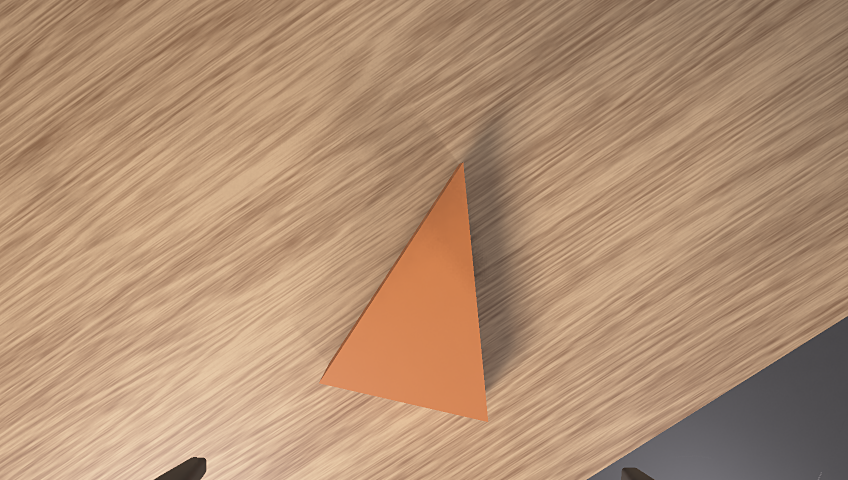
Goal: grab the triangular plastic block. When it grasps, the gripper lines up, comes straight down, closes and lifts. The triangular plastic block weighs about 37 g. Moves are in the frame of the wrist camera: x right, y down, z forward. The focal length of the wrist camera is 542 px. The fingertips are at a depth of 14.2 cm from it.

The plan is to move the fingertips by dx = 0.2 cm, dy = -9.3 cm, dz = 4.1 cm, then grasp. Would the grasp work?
No.
